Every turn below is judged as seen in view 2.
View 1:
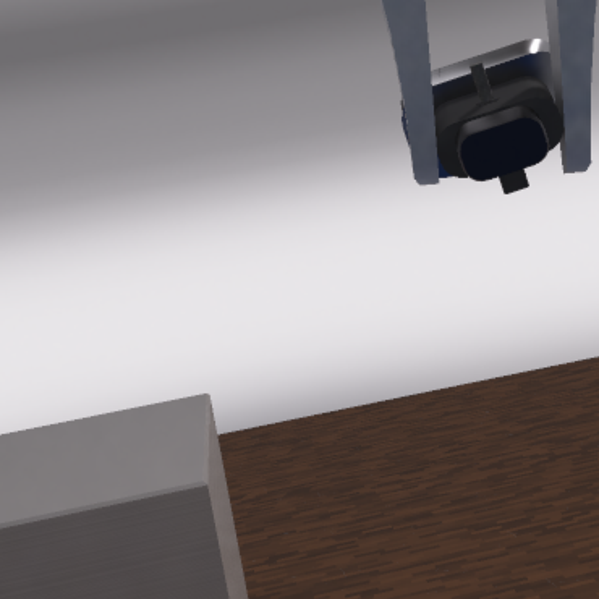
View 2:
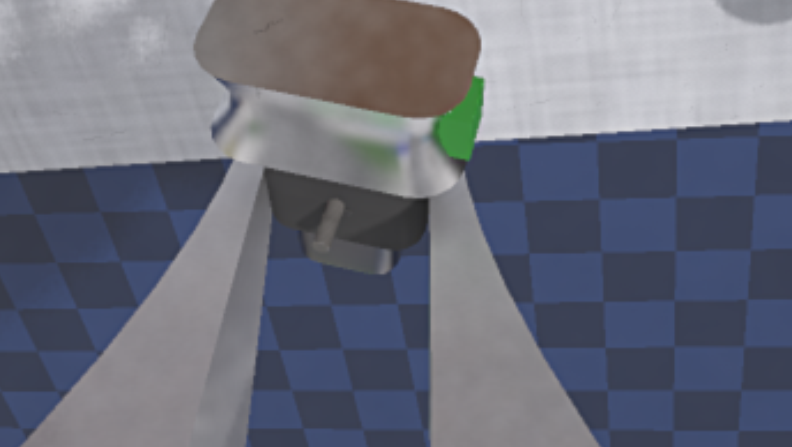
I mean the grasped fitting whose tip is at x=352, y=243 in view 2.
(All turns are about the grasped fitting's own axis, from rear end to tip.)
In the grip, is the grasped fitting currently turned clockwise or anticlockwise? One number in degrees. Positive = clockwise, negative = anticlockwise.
+14.1

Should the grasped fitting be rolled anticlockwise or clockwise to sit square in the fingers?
Anticlockwise

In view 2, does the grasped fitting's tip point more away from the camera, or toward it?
Away
